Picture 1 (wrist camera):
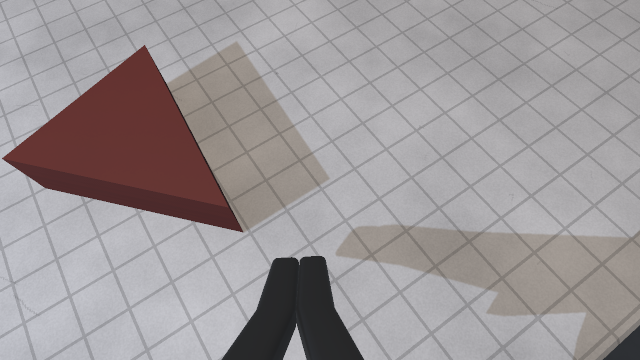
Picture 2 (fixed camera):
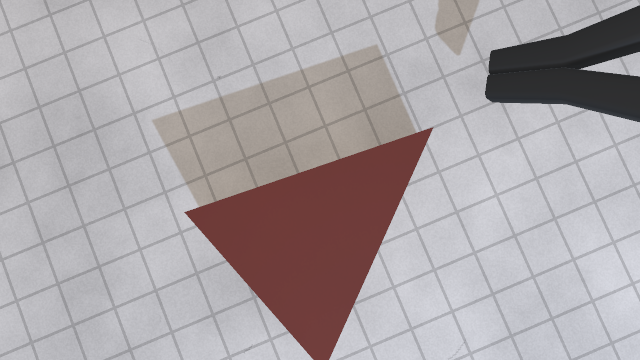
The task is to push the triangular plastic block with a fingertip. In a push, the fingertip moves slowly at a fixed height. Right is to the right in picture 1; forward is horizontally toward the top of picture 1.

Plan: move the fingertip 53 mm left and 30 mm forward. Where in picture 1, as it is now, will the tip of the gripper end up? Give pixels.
[163, 191]

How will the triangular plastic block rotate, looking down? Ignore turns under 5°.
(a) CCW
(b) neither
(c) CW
a
